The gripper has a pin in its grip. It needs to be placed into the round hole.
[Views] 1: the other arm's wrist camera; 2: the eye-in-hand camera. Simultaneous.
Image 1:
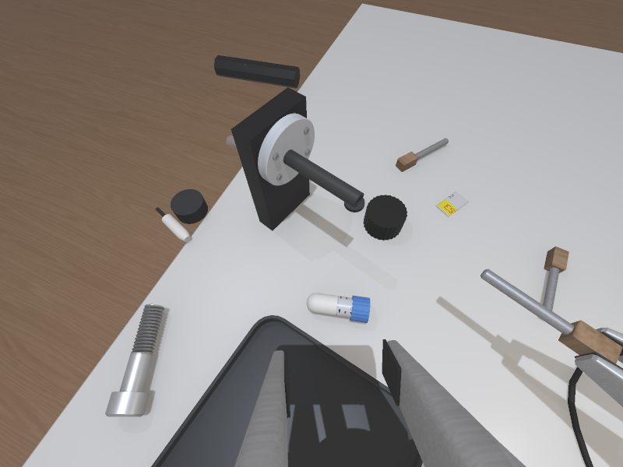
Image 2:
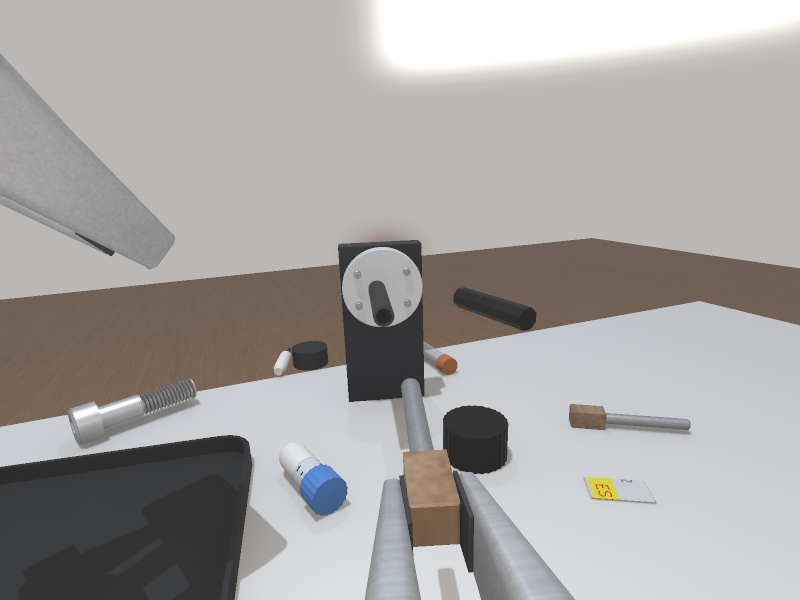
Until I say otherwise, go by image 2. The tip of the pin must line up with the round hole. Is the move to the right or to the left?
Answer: left
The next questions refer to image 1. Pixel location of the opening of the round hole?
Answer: (358, 200)
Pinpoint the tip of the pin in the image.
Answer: (483, 272)
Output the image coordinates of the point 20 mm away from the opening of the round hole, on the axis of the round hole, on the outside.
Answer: (383, 215)
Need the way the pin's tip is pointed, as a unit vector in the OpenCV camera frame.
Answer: [-0.74, -0.58, 0.35]
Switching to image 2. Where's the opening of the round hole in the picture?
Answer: (383, 316)
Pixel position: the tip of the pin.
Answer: (410, 385)
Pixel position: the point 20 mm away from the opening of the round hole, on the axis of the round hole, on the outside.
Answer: (386, 328)
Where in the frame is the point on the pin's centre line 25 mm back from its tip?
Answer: (416, 420)
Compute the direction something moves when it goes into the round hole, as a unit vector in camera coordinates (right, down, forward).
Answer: [-0.09, -0.27, 0.96]
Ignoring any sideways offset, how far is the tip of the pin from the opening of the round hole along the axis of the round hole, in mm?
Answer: 88.4 mm
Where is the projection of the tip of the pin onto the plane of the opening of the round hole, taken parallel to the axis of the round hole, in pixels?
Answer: (389, 316)
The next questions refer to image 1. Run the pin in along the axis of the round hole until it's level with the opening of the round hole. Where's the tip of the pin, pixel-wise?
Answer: (361, 197)
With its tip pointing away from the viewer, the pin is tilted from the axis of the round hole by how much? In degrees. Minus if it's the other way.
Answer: 2
